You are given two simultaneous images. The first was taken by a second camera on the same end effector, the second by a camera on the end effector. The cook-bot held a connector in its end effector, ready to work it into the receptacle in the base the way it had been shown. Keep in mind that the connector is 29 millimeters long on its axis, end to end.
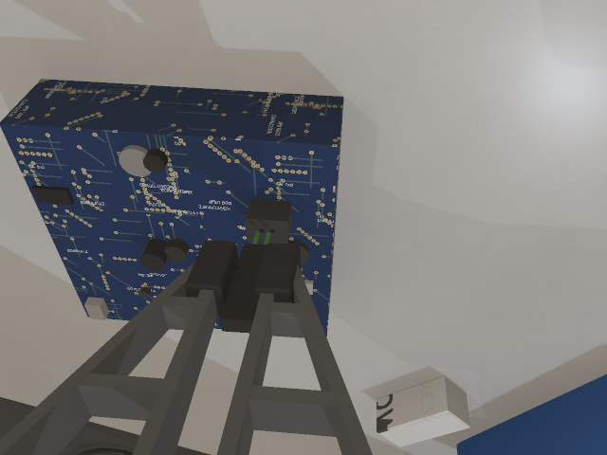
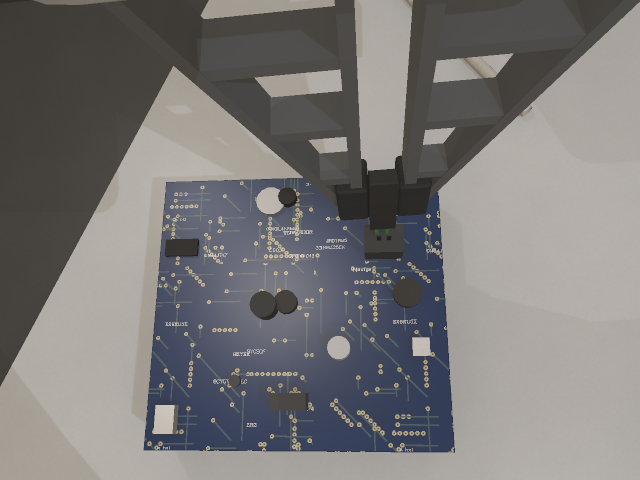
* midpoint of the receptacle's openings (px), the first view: (266,231)
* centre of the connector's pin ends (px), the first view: (263,233)
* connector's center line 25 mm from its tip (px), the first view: (240,312)
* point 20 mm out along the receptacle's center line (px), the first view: (251,299)
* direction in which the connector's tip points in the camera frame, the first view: [0.11, -0.60, 0.79]
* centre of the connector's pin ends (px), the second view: (381,232)
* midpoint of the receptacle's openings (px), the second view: (383,238)
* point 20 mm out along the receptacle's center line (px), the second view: (386,212)
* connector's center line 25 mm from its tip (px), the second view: (383,185)
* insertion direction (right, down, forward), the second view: [0.08, 0.28, 0.96]
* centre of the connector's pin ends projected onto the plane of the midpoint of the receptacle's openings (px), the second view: (381,234)
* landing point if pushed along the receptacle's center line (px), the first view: (264,228)
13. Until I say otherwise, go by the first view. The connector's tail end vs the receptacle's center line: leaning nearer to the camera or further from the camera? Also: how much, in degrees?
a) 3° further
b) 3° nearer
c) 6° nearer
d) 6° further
c
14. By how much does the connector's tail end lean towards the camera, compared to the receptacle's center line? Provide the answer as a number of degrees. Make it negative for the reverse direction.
6
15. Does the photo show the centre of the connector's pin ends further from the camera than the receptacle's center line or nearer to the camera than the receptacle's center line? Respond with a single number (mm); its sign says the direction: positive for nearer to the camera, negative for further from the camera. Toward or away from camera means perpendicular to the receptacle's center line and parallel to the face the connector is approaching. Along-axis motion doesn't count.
0.8
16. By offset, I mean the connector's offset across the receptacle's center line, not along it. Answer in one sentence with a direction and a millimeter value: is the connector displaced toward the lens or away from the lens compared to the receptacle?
It is displaced 0.8 mm toward the lens.
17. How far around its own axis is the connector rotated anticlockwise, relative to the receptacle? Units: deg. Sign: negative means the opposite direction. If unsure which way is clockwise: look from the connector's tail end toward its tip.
3
